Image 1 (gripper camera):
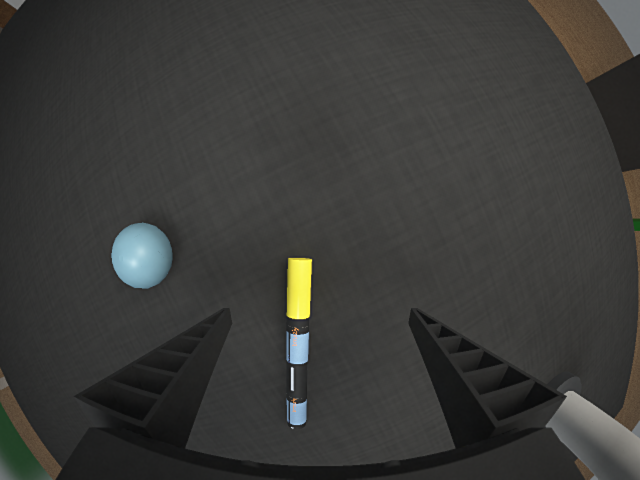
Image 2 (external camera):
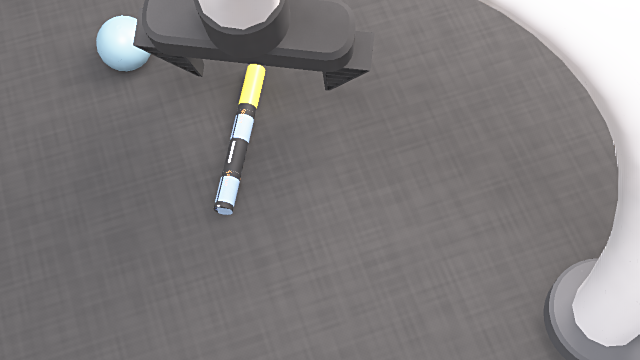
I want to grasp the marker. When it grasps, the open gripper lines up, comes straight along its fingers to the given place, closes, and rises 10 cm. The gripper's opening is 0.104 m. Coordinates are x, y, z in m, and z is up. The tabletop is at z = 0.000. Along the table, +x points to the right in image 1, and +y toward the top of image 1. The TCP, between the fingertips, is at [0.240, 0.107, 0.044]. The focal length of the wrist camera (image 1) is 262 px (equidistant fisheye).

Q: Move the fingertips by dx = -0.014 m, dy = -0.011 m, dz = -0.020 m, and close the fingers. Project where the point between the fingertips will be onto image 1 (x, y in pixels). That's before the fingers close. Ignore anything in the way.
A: [299, 324]

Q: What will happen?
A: The fingers miss it, and close on air.
